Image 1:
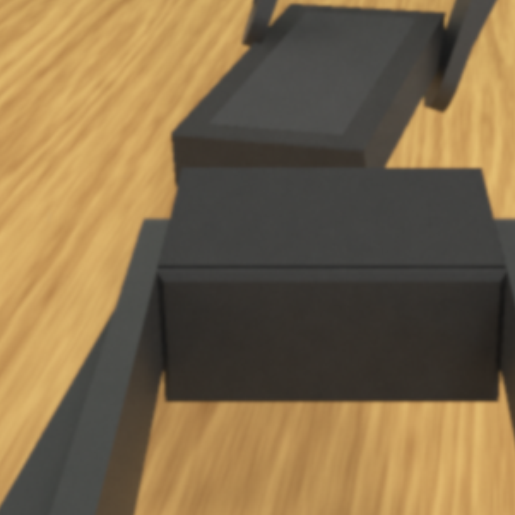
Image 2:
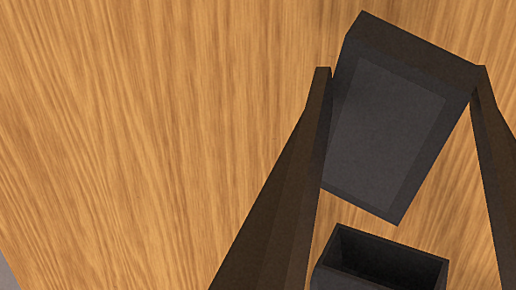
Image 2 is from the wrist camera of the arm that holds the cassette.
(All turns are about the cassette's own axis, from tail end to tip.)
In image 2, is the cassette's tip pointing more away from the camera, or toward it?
Away
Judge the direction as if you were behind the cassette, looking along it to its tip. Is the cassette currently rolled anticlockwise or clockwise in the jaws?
Clockwise
